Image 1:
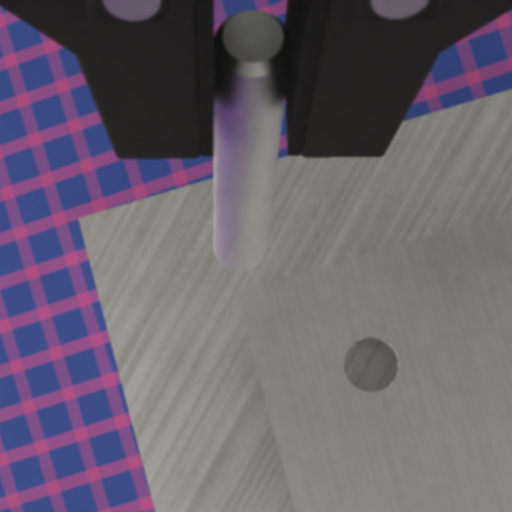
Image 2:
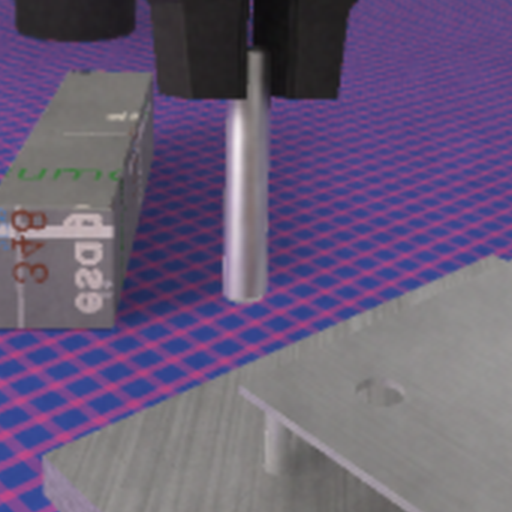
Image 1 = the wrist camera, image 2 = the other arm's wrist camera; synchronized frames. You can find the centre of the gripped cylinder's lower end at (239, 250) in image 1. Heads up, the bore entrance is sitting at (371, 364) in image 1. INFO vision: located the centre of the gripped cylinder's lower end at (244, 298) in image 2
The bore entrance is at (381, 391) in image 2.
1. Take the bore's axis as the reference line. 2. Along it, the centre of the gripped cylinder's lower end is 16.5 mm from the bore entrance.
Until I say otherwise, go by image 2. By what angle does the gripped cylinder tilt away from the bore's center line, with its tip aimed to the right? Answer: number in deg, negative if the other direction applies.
2
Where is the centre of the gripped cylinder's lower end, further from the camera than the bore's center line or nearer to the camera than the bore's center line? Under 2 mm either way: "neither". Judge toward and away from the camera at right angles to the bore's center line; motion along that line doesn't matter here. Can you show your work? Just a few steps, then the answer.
Tip at (244, 298), bore at (381, 391)
Gap along the axis ≈ 16.5 mm
Pushed straight in, it lands at (241, 375)
Its miss has a component of 9.5 px further from the camera
Scale that way ≈ 2.96 px/mm
Offset = 9.5 / 2.96 = 3.2 mm
So: further
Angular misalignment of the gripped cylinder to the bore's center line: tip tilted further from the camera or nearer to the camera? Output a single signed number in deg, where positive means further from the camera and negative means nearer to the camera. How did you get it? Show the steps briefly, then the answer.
If it were straight, the gripped cylinder would be seen about 62° from end-on
It's seen about 75° from end-on
Its top leans 75 - 62 = 13° further from the camera, so its tip points nearer to the camera
So: -13
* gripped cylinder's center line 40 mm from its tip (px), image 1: (250, 83)
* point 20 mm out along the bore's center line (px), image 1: (384, 348)
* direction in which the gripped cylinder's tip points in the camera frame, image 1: [0.00, 0.23, 0.97]
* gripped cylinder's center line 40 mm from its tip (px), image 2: (249, 85)
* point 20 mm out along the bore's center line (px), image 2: (388, 296)
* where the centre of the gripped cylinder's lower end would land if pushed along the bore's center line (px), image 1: (244, 274)
